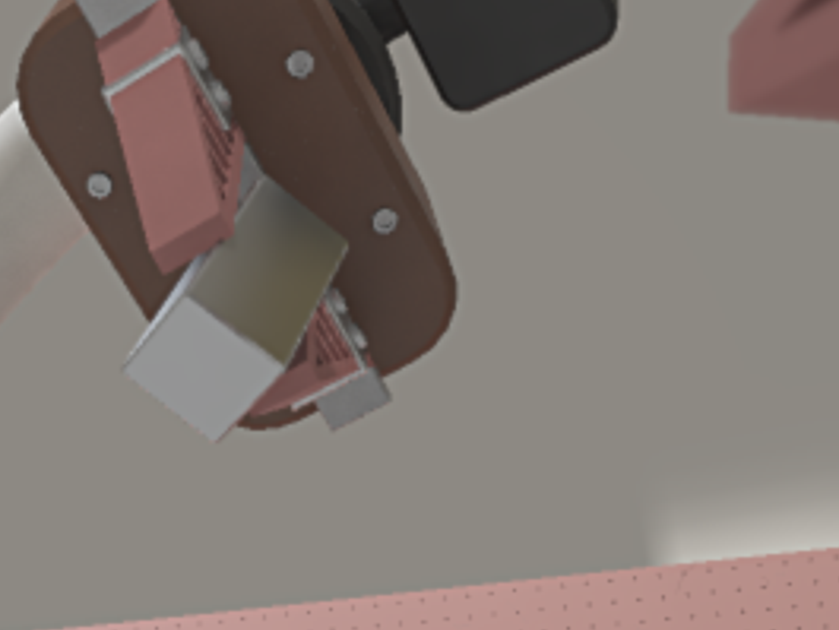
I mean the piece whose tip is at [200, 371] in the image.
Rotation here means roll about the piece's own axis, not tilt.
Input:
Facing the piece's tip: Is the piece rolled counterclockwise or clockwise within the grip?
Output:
Counterclockwise
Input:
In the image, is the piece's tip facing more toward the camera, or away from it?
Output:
Toward
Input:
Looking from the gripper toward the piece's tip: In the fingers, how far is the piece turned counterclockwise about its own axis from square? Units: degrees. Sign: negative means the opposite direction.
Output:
-23
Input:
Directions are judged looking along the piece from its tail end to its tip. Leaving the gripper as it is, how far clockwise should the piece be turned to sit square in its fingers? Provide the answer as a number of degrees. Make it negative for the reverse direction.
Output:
-23
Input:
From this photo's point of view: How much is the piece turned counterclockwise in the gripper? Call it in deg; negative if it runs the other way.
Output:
23
